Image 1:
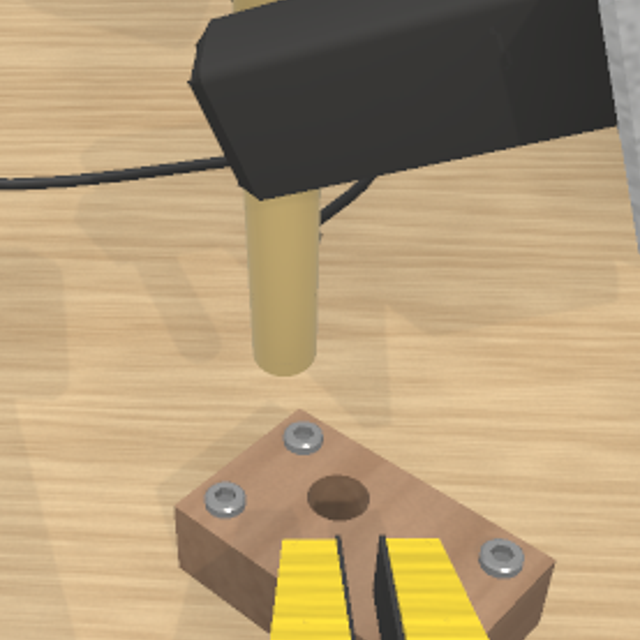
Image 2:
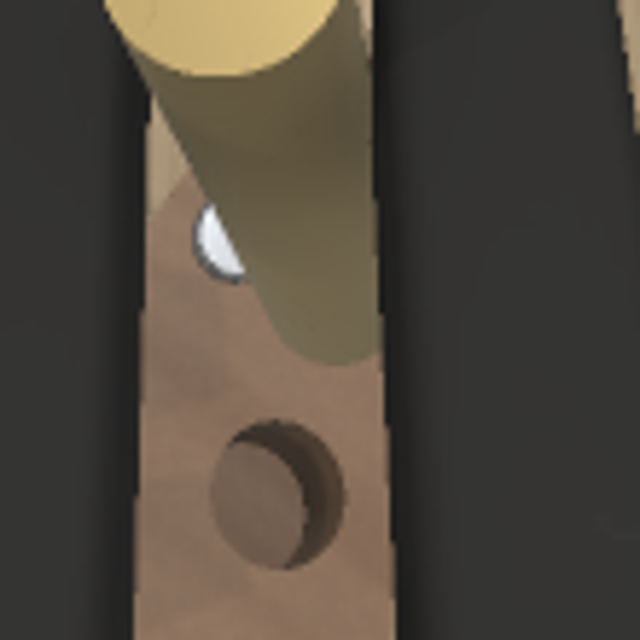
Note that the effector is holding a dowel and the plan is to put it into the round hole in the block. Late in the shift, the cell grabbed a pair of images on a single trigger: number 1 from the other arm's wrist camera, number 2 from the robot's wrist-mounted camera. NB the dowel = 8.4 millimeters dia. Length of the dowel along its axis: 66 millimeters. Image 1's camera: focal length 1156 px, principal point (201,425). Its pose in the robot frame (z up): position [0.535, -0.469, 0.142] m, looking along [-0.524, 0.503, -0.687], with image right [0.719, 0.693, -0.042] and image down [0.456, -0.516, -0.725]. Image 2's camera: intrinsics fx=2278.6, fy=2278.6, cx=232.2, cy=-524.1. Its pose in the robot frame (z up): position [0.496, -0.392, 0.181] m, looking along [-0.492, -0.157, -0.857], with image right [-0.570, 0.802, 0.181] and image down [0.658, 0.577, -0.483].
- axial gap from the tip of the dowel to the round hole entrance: 30.2 mm
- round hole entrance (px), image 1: (338,497)
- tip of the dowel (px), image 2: (335,290)
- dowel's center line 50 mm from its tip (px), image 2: (262,73)
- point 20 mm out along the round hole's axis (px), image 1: (344,398)
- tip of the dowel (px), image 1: (284,350)
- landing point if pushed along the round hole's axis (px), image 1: (282,505)
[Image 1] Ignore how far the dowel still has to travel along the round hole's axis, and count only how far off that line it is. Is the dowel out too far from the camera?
No
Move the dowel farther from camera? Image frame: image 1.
Yes
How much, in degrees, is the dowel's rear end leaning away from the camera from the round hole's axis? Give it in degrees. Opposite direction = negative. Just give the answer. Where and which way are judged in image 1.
-16
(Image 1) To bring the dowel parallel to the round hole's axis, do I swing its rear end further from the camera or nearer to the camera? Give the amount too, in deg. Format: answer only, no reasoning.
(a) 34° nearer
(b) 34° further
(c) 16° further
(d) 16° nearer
c
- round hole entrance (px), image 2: (278,494)
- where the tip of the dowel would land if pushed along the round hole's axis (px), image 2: (240,366)
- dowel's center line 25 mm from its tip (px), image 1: (282,225)
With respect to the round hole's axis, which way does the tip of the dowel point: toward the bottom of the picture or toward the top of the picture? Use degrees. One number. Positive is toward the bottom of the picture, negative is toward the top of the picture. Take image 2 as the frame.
-1
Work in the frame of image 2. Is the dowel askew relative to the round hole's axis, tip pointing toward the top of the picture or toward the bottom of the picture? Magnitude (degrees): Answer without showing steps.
up, 1°
